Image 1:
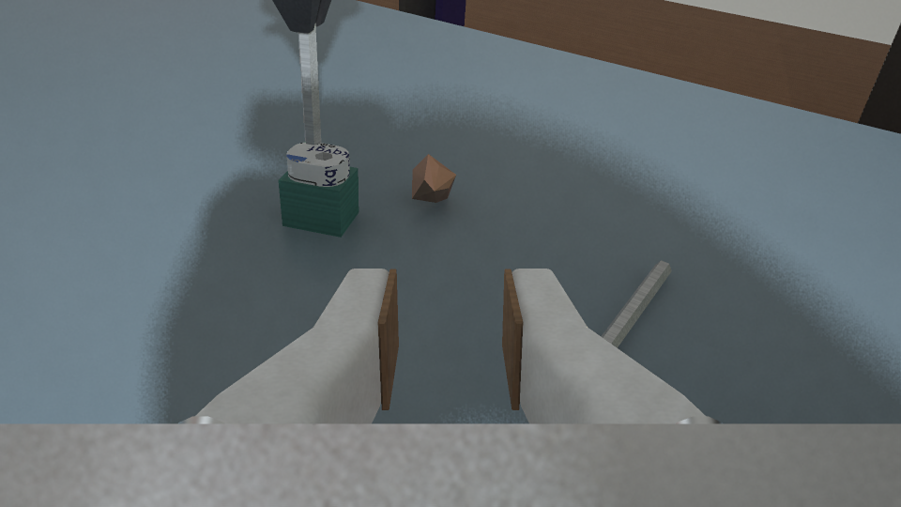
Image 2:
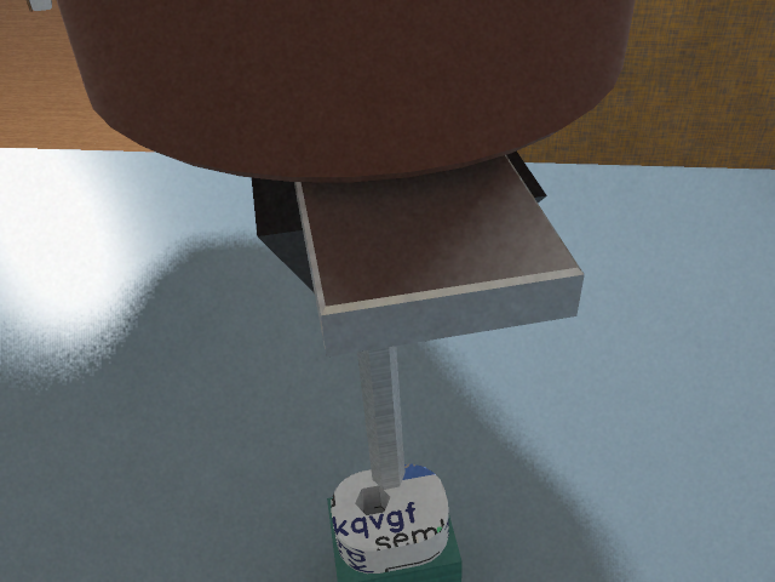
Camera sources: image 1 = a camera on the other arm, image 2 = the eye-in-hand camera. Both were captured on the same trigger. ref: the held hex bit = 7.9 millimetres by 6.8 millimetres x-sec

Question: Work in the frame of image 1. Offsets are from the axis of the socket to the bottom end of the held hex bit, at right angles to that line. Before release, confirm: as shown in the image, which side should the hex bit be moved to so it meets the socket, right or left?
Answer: Right
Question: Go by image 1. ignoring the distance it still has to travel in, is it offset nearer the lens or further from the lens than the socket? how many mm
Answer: further from the lens, 1 mm
